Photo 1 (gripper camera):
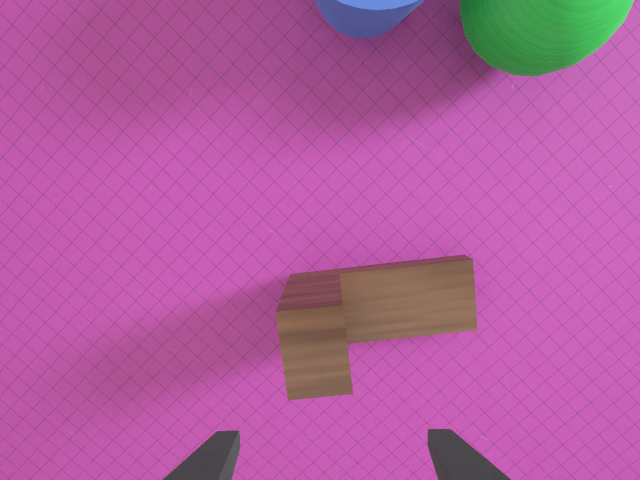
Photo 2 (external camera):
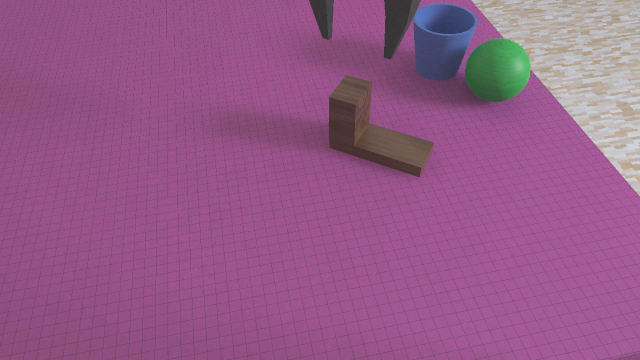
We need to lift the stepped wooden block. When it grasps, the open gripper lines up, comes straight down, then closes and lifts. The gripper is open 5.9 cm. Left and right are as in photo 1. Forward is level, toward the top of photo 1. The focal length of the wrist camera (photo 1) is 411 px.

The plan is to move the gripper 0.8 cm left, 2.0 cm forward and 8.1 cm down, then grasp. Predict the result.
It's held firmly, and lifts cleanly.
